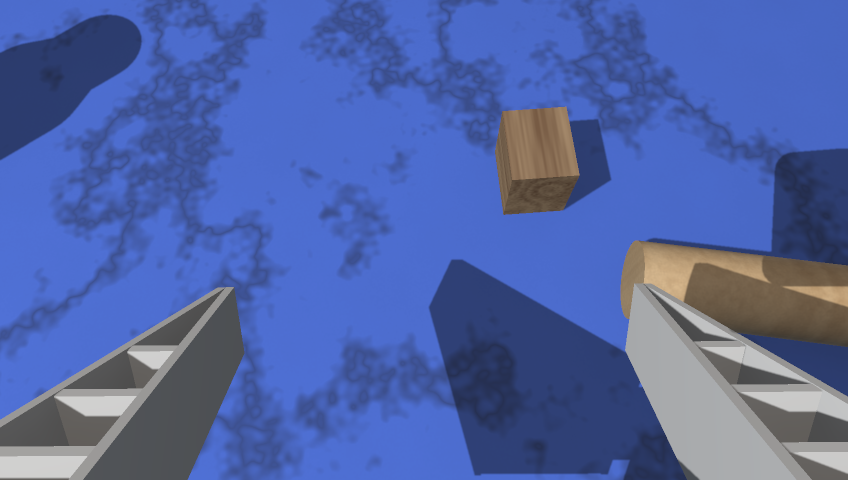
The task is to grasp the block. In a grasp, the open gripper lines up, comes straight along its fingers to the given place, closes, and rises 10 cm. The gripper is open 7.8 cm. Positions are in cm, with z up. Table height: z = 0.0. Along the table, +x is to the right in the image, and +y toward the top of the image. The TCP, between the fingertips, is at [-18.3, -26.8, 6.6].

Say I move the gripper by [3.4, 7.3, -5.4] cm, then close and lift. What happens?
It's held firmly, and lifts cleanly.

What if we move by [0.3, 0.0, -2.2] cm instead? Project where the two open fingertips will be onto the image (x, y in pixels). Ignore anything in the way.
[279, 344] and [612, 341]
